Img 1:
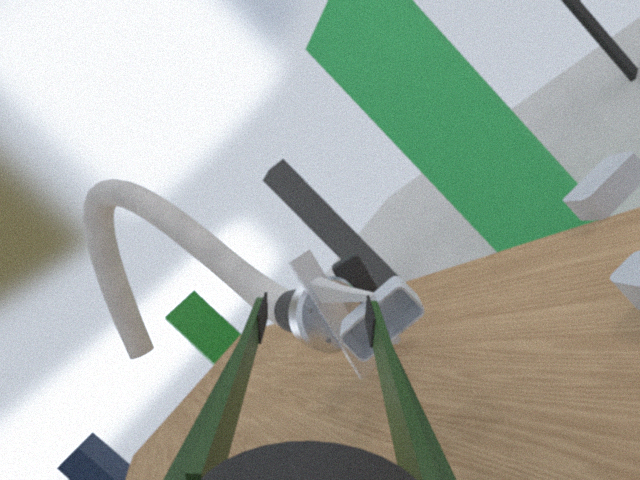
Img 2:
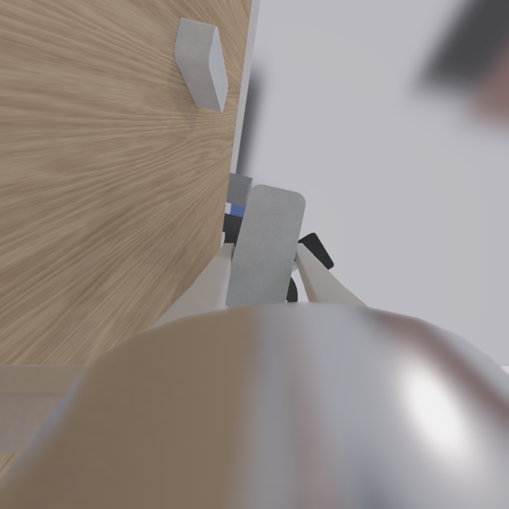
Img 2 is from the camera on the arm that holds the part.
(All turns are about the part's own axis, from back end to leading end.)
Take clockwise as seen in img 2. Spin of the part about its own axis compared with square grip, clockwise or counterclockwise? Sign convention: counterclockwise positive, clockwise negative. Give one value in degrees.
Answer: -13
